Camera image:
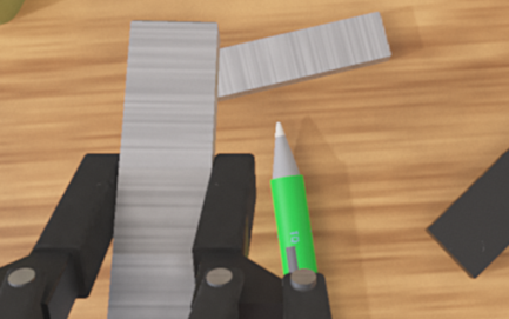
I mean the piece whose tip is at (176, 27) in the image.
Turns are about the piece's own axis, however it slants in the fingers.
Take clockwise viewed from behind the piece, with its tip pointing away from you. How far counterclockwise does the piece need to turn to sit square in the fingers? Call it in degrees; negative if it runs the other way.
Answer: 3

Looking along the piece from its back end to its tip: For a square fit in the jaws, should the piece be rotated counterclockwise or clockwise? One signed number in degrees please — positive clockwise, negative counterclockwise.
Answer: -3

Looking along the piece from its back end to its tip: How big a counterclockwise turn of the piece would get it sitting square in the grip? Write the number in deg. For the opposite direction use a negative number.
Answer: 3
